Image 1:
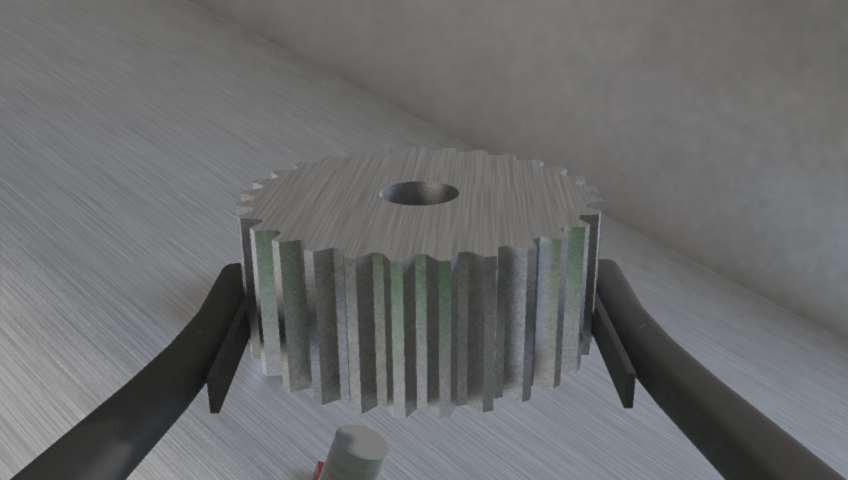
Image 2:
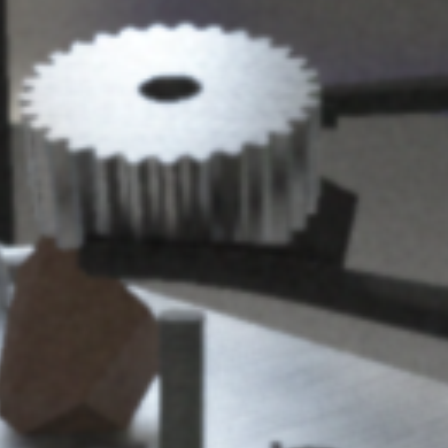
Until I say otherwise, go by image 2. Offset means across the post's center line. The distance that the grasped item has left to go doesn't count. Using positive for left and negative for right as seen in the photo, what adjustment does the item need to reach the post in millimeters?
-1.2 mm
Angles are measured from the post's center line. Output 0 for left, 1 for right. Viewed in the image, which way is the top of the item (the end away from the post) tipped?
0
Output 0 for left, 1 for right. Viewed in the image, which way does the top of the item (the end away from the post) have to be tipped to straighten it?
1
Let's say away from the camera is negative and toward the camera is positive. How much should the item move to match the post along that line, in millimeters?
+2.6 mm
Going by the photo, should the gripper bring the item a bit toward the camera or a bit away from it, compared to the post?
A bit toward the camera, 2.6 mm.
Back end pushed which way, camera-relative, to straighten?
Away from the camera.
